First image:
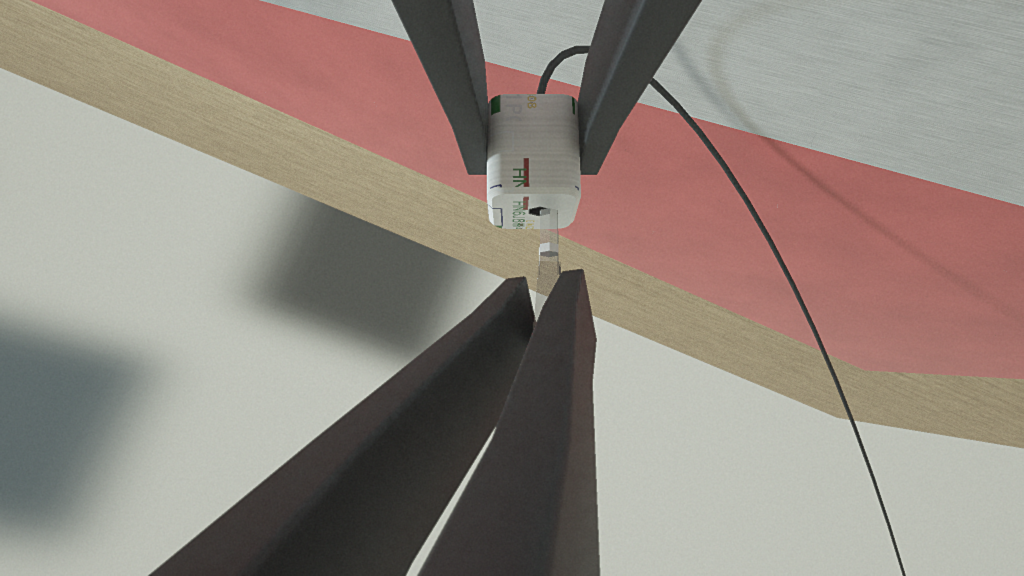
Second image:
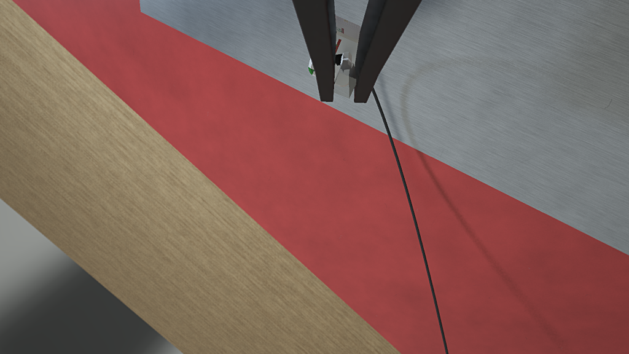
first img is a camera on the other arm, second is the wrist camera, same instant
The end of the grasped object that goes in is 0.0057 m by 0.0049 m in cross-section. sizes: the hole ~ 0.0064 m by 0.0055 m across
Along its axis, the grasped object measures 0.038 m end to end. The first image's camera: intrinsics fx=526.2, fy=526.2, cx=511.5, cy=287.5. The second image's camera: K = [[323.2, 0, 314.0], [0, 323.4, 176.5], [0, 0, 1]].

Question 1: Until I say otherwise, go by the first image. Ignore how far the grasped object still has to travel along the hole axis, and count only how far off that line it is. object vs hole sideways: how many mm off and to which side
2.7 mm, right
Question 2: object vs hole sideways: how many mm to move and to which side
2.7 mm, left
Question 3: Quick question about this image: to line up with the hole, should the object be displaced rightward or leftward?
It should be displaced leftward.
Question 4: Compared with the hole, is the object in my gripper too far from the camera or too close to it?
It's too close to the camera.
